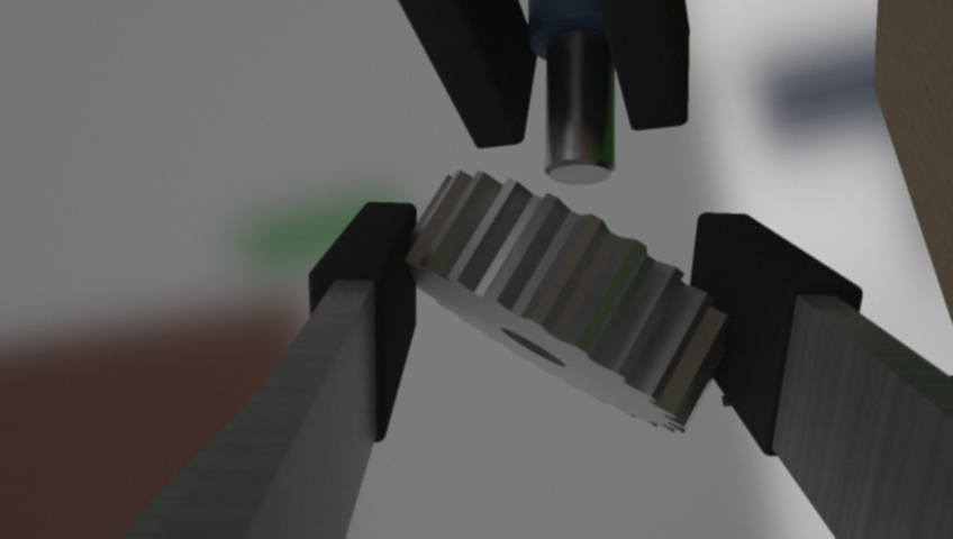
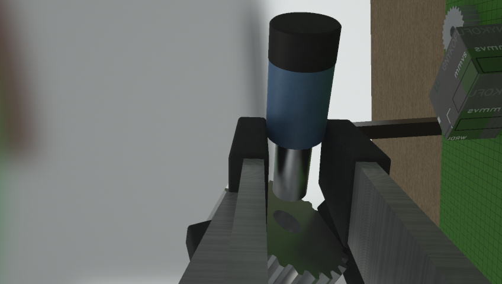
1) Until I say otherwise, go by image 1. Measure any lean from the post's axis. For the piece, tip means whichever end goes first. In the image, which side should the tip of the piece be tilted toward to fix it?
Left
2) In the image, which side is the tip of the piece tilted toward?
Right
